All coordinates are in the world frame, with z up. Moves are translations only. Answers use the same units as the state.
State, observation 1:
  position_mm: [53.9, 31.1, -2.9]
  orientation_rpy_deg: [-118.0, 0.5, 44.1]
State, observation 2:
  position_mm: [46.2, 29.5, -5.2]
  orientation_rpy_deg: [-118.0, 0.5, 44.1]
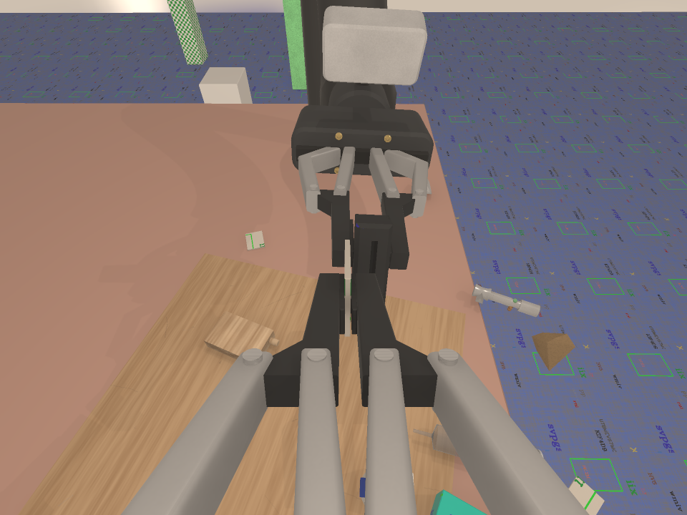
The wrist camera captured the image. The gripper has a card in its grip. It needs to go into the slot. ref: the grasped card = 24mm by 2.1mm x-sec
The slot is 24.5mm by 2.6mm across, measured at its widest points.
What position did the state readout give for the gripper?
[46.2, 29.5, -5.2]

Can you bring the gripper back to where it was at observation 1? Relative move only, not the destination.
[7.7, 1.6, 2.3]

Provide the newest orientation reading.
[-118.0, 0.5, 44.1]

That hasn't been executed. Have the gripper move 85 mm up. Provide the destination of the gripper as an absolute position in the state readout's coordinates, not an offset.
[46.2, 29.5, 79.8]
